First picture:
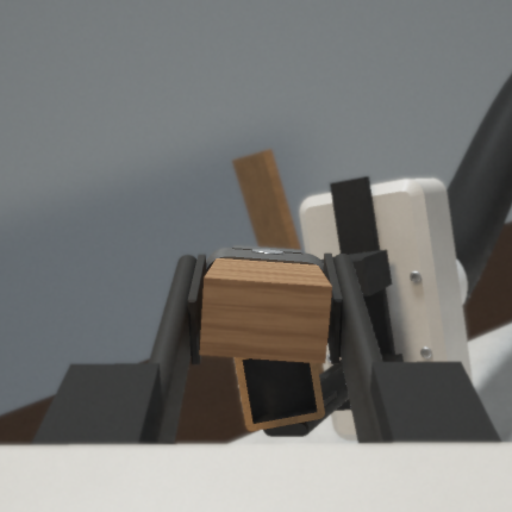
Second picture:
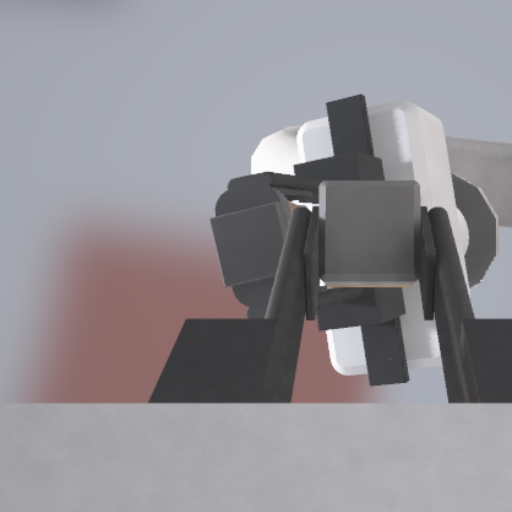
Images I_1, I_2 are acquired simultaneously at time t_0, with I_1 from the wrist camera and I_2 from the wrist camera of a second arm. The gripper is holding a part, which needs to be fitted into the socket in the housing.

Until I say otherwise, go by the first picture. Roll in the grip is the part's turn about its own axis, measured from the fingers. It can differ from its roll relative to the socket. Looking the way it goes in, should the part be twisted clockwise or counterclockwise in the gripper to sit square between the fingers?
It should be twisted counterclockwise in the gripper.
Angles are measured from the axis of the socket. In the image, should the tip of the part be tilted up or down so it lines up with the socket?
down
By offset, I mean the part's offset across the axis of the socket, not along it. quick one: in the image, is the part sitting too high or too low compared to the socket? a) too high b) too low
a
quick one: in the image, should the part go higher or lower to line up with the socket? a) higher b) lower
b
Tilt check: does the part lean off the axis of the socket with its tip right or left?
right
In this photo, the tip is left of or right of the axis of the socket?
left
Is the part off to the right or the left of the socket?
It's off to the left.
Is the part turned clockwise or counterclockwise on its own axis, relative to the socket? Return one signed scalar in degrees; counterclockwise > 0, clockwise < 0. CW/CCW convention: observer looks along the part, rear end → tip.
-13
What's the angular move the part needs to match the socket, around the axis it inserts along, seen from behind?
13 degrees counterclockwise
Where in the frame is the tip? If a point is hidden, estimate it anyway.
(265, 280)
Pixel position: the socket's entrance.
(280, 386)
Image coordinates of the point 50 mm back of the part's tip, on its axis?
(265, 310)
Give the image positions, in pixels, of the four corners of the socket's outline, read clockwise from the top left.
(242, 359), (307, 348), (317, 412), (253, 424)
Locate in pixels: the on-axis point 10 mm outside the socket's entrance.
(284, 393)
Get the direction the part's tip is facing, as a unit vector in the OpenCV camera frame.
[0.00, -0.15, 0.99]
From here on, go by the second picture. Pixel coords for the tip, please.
(250, 244)
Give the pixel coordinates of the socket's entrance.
(369, 241)
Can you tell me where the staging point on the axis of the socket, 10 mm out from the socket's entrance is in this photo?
(369, 246)
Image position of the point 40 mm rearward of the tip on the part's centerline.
(277, 246)
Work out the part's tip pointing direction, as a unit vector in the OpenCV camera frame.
[-0.06, -0.02, -1.00]
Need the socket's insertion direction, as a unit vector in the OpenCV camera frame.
[0.00, -0.12, -0.99]
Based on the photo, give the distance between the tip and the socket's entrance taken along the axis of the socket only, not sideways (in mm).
3 mm
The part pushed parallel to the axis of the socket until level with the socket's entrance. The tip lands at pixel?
(248, 243)
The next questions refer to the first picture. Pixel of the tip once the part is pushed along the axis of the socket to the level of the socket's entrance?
(264, 279)
